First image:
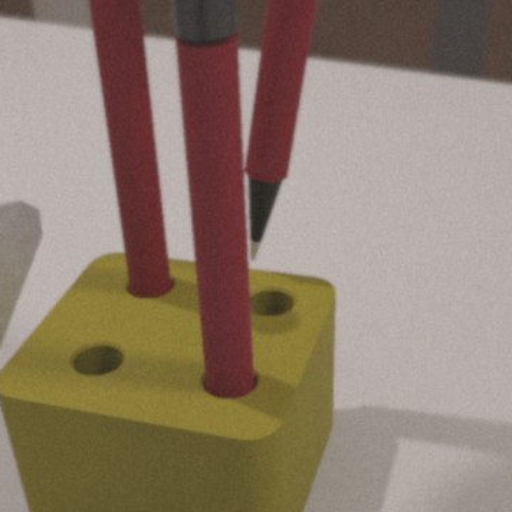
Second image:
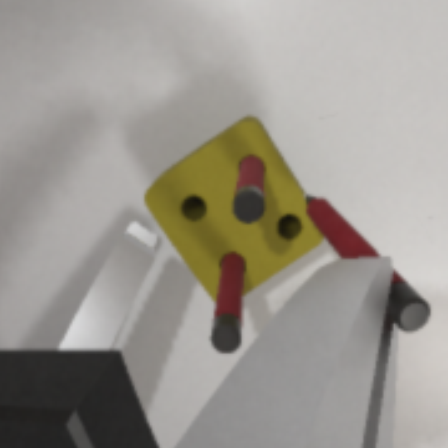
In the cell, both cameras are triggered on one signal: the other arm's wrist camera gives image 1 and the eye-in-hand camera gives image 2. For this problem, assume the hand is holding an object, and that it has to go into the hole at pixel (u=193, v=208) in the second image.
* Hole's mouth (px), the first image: (97, 358)
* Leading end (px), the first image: (252, 260)
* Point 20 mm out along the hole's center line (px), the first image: (81, 265)
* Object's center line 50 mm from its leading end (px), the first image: (290, 14)
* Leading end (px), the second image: (305, 194)
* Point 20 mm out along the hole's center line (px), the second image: (188, 220)
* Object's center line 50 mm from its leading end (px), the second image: (343, 238)
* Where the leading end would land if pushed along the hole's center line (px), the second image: (305, 194)
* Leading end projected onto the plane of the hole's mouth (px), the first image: (253, 266)
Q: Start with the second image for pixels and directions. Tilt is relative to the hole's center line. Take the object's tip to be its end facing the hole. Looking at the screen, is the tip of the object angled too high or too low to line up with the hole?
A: Too high
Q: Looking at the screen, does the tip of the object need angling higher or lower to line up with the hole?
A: Lower
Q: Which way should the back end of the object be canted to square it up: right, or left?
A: It should be canted left.
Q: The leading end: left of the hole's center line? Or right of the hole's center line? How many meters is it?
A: Right, 0.0419 m
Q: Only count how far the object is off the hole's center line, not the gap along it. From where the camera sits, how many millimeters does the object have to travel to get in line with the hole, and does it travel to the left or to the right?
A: 41.9 mm, to the left
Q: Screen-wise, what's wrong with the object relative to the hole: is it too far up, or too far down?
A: It's too far up on the screen.
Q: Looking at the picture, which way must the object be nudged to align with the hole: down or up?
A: Down
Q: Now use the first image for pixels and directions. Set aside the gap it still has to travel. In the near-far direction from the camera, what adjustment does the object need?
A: Move it nearer the camera.
